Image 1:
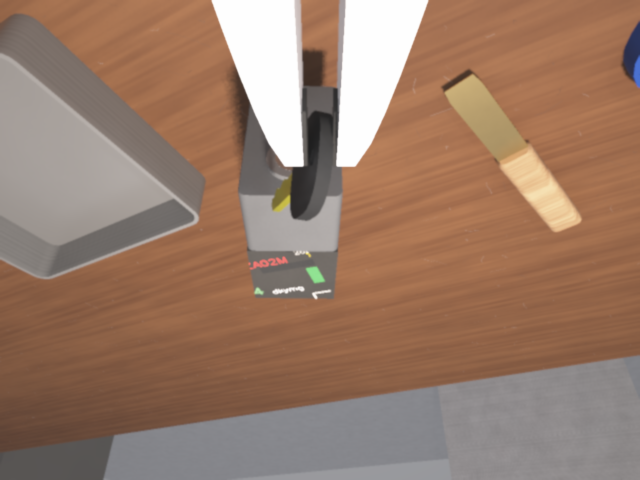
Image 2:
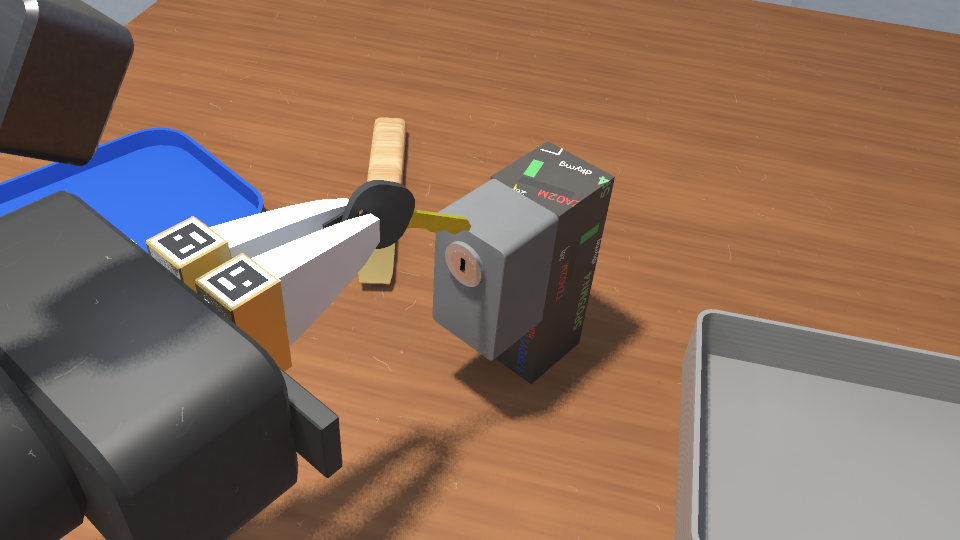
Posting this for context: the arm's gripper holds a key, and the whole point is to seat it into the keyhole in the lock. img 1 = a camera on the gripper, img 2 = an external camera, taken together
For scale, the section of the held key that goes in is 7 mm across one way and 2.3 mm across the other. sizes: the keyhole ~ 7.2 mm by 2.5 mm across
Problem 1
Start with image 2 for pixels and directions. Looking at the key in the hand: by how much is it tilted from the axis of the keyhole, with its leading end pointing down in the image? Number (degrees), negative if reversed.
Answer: 29
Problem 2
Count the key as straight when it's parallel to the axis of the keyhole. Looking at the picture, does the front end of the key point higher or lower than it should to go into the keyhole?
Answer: lower
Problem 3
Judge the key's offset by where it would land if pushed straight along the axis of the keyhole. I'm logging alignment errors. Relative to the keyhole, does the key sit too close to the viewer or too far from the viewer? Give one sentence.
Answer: It sits too close to the viewer.
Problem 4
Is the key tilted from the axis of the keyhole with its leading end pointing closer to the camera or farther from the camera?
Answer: Farther
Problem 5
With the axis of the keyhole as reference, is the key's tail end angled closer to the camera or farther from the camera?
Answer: Closer
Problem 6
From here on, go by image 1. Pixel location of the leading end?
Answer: (275, 203)
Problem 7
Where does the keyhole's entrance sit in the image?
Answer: (293, 157)
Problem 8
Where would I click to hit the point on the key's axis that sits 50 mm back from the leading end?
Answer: (321, 156)
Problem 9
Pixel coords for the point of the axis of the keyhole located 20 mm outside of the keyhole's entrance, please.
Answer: (291, 113)
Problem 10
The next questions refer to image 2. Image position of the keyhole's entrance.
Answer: (462, 265)
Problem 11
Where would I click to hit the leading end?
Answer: (468, 227)
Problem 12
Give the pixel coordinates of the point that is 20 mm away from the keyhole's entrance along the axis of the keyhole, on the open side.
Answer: (427, 289)
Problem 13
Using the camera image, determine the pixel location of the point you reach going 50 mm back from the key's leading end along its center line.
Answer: (356, 212)
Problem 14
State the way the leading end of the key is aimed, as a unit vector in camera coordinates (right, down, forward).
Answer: [0.75, 0.07, 0.66]
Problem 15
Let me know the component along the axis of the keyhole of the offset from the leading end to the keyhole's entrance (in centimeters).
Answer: 0.40 cm
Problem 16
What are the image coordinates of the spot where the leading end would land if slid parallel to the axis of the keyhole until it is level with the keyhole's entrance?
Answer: (475, 222)
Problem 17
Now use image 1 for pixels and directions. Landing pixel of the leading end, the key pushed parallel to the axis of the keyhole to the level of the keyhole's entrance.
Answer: (275, 210)
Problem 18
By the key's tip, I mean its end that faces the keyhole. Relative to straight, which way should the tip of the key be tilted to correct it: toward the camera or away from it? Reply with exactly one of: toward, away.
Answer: toward
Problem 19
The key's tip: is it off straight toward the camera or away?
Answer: Away, by 29°.
